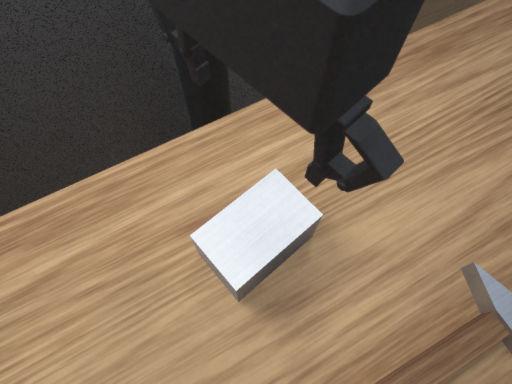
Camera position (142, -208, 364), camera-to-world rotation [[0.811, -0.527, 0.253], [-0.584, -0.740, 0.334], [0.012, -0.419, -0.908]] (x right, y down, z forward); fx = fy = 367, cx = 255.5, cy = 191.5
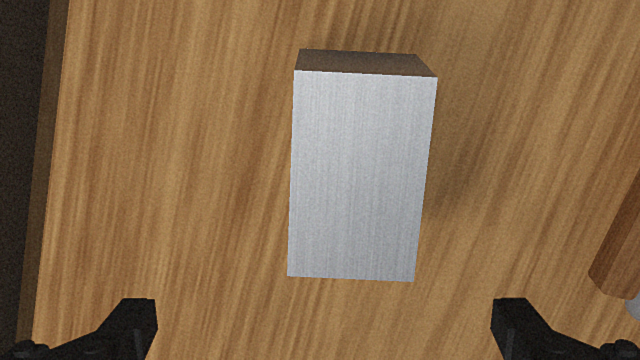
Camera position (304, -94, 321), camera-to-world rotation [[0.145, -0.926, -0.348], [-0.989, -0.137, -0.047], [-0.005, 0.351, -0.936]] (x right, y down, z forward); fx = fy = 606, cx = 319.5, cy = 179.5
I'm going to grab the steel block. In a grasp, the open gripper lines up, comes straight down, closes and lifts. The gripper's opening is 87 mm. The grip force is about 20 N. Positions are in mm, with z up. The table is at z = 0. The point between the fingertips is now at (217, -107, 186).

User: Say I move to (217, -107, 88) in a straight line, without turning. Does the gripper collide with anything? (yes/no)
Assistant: no
